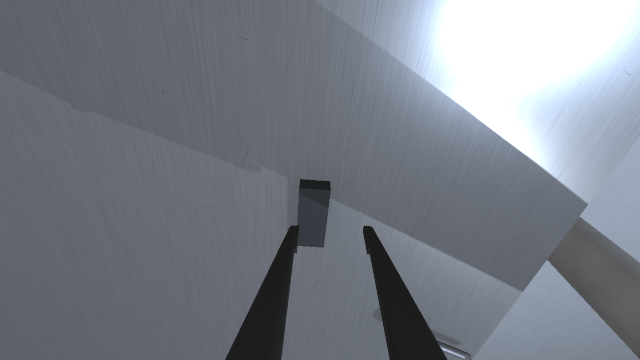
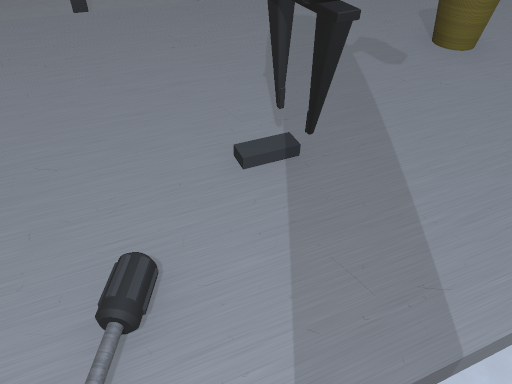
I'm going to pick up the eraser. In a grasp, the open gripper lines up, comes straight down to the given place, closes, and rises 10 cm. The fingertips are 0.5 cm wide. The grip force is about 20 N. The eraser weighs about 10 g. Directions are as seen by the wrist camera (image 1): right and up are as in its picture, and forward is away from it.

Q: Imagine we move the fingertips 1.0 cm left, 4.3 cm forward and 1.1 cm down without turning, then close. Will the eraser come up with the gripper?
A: Yes

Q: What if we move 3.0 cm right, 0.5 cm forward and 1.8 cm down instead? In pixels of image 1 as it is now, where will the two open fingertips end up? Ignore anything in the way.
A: (348, 255) and (410, 256)

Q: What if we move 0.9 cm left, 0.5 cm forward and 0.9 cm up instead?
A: (284, 211) and (346, 212)

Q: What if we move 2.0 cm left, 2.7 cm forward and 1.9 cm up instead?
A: (273, 193) and (328, 193)

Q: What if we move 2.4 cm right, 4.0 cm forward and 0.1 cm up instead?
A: (335, 216) and (386, 217)

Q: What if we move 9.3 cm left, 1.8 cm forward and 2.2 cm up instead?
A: (161, 189) and (218, 189)

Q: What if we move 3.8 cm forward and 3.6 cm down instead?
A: (303, 266) and (354, 267)
